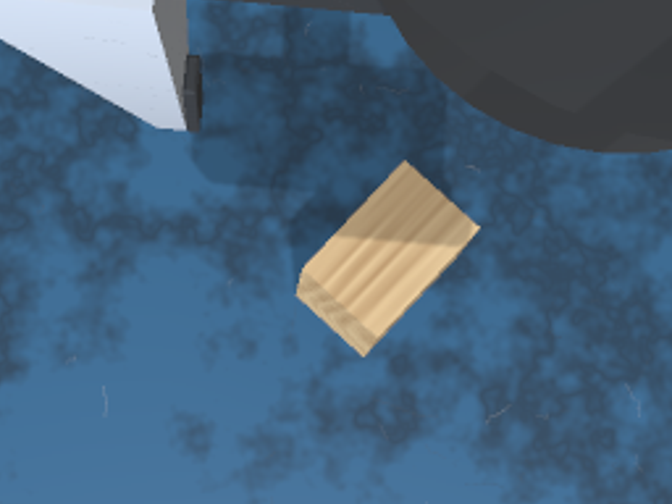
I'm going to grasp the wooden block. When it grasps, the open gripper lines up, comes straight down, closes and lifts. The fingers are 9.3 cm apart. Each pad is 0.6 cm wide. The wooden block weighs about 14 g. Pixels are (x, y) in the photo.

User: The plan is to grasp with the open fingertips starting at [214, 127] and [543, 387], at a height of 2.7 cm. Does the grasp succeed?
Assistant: Yes
